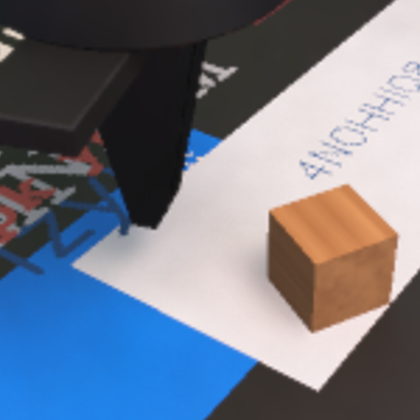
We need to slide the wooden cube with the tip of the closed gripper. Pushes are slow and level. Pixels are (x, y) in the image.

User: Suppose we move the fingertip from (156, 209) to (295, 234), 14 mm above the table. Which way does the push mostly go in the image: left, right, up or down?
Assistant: right

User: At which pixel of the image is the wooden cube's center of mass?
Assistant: (330, 257)

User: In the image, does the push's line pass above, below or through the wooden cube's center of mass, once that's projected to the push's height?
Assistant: Through it

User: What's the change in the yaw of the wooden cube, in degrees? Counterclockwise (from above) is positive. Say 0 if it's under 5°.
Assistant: 0
